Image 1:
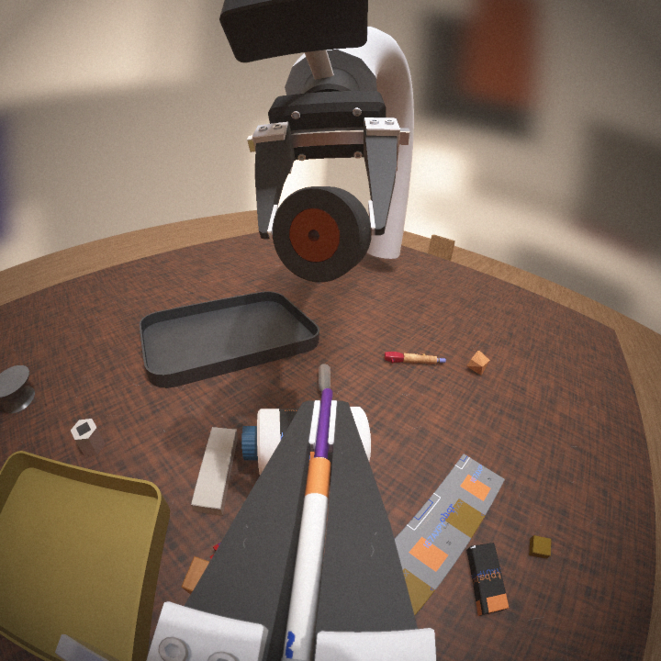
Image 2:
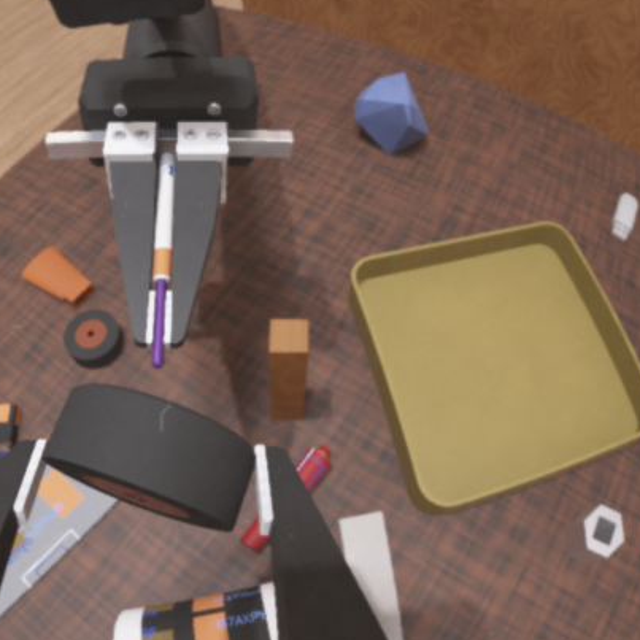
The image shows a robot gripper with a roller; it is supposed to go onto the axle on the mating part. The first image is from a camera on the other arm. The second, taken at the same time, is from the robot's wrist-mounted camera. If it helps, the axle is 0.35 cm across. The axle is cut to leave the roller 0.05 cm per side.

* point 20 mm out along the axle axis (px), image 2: (154, 435)
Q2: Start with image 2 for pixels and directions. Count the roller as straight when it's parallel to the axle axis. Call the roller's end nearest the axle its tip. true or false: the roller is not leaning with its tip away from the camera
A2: true
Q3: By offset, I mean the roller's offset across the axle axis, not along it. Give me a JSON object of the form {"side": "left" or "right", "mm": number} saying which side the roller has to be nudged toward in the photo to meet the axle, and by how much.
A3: {"side": "left", "mm": 1.9}
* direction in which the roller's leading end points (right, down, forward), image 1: [-0.38, 0.41, -0.83]
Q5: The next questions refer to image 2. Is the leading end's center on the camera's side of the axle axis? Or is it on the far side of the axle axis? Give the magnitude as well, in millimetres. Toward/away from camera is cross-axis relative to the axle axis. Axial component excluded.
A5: 43.5 mm to the camera's side
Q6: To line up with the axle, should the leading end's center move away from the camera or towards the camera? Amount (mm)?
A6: 43.5 mm away
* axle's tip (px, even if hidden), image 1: (327, 391)
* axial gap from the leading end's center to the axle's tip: 32.7 mm
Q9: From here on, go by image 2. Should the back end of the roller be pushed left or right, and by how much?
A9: Right, 18°
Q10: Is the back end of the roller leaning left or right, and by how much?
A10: Left, 18°
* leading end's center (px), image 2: (163, 426)
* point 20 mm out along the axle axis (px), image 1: (330, 357)
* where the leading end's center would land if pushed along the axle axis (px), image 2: (169, 277)
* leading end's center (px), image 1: (313, 235)
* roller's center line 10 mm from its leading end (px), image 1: (324, 232)
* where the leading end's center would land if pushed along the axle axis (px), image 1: (300, 261)
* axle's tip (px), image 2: (157, 367)
